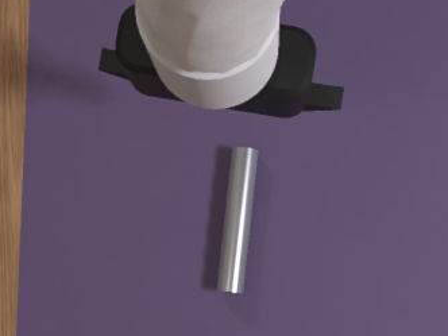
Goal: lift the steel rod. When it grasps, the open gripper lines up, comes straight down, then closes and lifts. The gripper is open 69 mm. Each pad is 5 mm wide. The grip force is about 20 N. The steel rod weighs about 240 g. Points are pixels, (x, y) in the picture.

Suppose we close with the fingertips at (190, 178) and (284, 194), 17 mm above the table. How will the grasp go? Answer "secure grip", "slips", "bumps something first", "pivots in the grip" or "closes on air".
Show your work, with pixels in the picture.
Way in: clear.
The fingers overlap it by 2 mm from their tips.
They meet a corner or a slope.
That's too steep for friction to hold.
Answer: slips
